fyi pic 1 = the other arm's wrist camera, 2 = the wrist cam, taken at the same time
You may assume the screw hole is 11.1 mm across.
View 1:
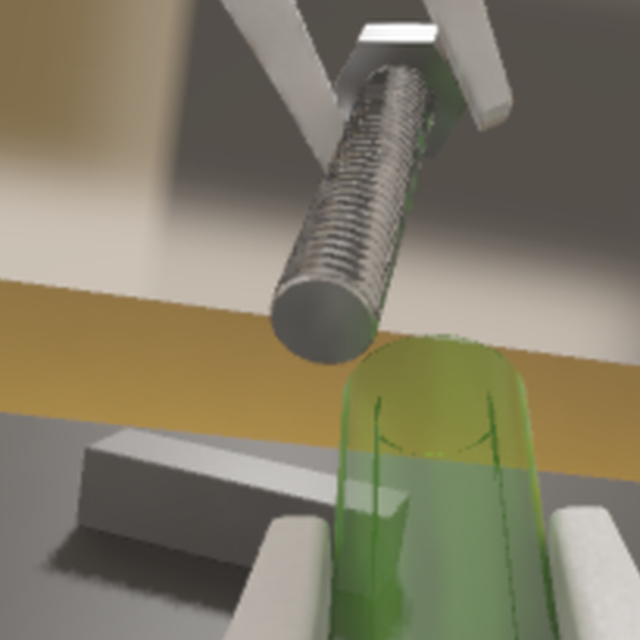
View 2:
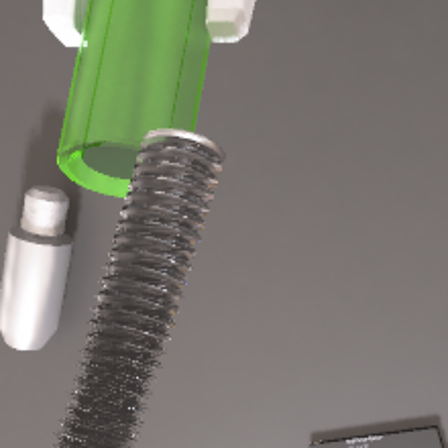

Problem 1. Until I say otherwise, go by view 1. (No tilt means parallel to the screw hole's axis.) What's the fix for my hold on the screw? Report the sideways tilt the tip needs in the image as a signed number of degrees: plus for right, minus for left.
8°

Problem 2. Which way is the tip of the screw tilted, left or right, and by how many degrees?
Left, 8 degrees

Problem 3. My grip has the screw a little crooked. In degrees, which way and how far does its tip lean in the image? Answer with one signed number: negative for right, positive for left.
8°

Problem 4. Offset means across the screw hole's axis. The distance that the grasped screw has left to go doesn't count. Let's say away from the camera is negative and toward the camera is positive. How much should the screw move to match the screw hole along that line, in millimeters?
-8.6 mm

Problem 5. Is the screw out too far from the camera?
No

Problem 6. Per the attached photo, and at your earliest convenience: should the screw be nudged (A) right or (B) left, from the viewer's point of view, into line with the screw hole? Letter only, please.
A

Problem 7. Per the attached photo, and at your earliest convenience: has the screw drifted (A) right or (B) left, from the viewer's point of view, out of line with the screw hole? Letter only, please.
B

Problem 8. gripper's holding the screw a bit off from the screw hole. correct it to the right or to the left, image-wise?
to the right

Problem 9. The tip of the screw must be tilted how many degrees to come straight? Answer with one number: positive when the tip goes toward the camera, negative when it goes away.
-4°

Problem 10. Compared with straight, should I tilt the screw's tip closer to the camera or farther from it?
Farther from the camera.

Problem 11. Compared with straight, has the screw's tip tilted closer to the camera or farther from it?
Closer to the camera.
